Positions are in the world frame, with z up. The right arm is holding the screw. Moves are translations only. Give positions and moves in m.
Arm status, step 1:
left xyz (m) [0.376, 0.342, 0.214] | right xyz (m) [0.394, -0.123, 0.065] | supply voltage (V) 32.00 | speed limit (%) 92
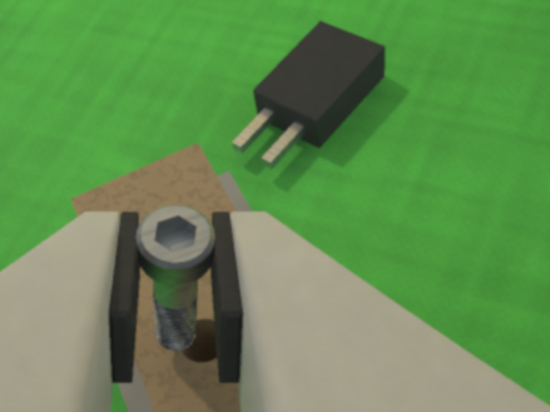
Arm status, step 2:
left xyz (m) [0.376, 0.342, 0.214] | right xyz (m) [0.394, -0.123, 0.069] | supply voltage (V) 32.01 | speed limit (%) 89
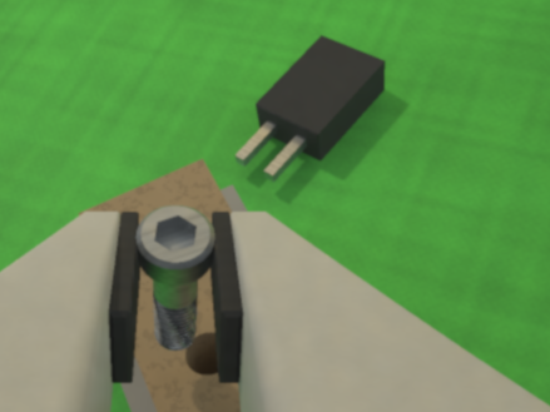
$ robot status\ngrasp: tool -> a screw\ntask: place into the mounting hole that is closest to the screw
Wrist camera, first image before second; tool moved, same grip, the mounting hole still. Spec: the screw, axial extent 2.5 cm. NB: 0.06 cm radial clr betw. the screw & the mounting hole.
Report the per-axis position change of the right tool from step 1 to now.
[0.000, 0.000, 0.004]
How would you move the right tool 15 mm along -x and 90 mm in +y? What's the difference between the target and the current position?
[-0.015, 0.090, 0.000]
